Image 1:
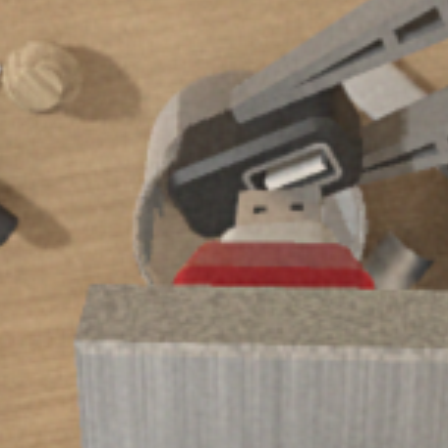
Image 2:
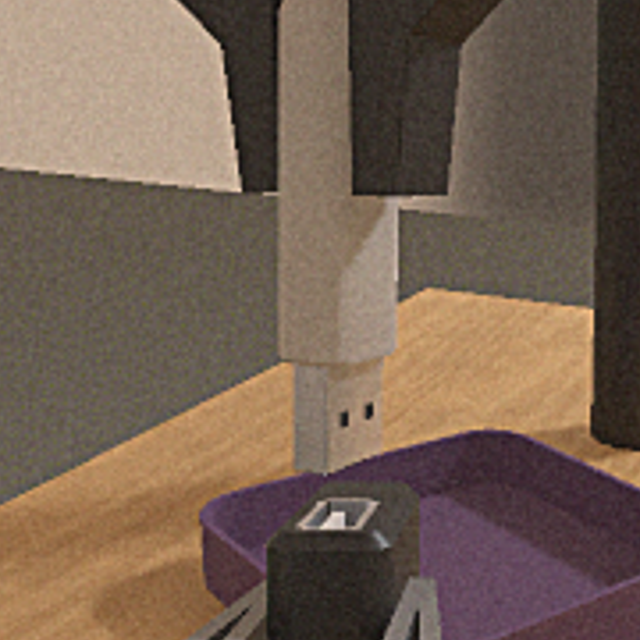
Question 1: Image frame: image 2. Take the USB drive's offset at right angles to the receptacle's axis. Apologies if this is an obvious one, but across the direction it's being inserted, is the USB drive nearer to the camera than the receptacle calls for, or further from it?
further

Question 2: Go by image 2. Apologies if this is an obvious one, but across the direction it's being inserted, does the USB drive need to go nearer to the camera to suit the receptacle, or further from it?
nearer

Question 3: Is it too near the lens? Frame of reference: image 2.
No

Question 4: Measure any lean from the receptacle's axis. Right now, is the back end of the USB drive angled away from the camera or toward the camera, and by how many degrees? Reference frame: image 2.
Toward the camera, 3.6 degrees

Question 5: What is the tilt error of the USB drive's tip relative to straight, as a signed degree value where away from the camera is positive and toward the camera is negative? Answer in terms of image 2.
+3.6°

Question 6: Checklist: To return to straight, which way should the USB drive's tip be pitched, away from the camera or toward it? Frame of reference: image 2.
The tip should be pitched 3.6° toward the camera.
